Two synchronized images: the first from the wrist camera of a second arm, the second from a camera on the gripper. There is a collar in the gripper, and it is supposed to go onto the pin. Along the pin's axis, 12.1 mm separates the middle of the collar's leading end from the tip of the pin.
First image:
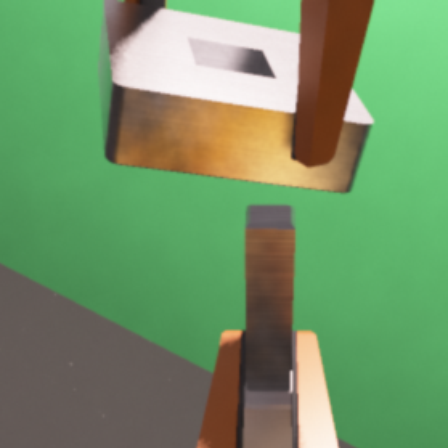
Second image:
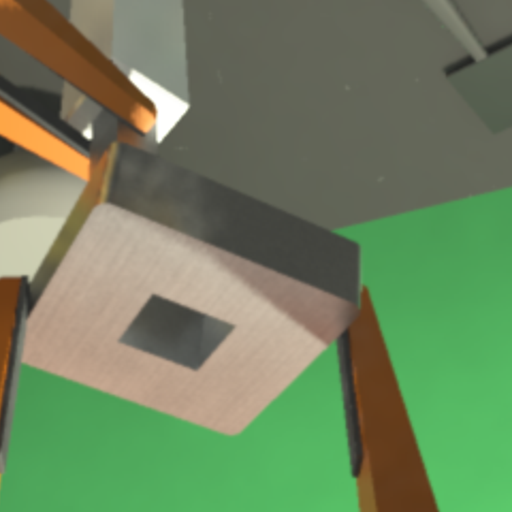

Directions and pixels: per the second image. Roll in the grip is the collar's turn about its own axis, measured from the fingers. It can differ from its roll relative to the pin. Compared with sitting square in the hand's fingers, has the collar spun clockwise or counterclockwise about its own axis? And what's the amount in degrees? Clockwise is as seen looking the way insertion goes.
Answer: clockwise, 24.4°

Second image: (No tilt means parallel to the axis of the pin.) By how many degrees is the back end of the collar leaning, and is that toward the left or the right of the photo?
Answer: 8.2°, toward the left.

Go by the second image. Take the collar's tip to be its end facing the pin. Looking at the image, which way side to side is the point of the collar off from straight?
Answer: Right

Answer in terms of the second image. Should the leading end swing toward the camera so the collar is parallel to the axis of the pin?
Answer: no

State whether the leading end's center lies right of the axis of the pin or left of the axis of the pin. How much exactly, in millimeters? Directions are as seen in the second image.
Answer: right, 8.8 mm

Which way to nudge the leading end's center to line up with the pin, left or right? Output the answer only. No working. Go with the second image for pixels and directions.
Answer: left

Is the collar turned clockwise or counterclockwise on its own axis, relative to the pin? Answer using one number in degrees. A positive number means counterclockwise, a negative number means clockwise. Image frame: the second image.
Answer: 11.3

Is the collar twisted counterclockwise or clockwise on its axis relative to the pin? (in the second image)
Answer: counterclockwise

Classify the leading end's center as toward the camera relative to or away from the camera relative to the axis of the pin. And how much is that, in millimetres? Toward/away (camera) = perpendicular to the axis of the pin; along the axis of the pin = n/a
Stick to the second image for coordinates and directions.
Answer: toward, 3.9 mm

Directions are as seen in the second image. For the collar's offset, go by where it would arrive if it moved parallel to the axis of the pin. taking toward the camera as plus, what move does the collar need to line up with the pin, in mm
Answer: -3.9 mm
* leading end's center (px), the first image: [217, 126]
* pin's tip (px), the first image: [270, 213]
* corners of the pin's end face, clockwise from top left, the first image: [250, 204], [290, 205], [291, 223], [249, 222]
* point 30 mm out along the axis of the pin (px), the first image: [273, 10]
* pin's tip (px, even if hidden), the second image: [122, 239]
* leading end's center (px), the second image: [185, 272]
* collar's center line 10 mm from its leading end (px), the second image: [176, 330]
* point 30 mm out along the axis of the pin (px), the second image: [119, 388]
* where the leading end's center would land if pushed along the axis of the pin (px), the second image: [182, 218]
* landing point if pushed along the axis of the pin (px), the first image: [219, 200]

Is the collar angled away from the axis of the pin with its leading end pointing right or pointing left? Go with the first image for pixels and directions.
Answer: left
